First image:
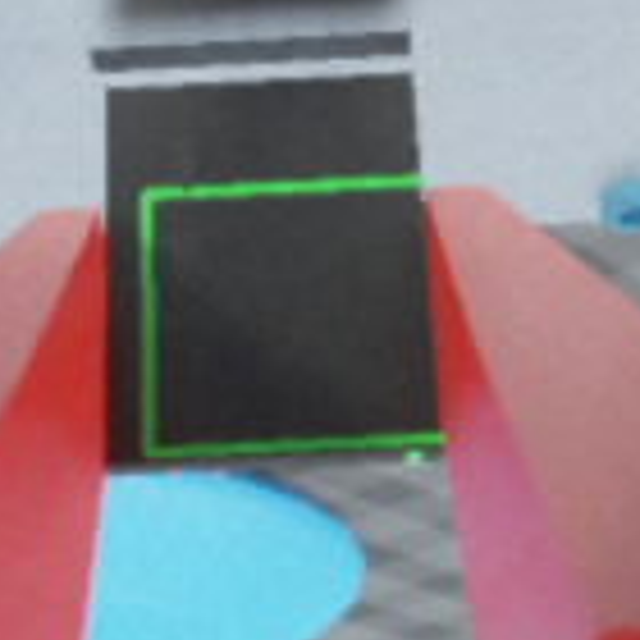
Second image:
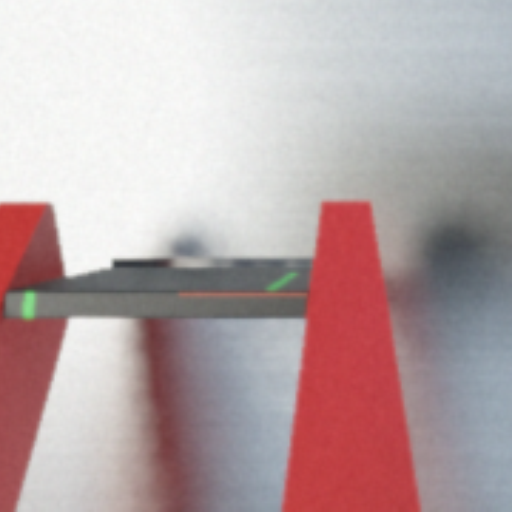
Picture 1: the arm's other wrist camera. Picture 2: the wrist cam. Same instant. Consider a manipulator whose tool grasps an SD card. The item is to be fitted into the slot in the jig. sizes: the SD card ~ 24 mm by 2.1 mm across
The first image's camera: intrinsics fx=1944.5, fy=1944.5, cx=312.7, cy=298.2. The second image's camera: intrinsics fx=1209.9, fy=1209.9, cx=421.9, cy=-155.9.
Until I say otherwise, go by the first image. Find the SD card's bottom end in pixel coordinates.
[260, 85]
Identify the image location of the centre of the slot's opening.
[251, 52]
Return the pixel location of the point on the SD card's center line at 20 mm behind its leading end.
[268, 313]
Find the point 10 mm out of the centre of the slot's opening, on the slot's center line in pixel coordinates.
[255, 160]
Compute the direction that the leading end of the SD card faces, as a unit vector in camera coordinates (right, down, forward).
[-0.04, -0.89, 0.45]
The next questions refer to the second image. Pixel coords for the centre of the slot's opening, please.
[229, 275]
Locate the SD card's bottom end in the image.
[219, 277]
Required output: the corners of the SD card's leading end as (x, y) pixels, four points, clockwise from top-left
[104, 267], [334, 267], [334, 288], [102, 288]
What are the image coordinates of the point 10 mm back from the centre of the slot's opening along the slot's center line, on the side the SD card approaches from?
[214, 282]
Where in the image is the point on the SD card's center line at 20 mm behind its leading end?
[183, 292]
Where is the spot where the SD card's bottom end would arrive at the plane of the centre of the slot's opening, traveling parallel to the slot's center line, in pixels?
[223, 275]
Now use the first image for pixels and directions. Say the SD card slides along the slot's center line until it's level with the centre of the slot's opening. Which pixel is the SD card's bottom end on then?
[258, 51]
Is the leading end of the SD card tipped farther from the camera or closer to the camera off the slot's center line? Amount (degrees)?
0 degrees
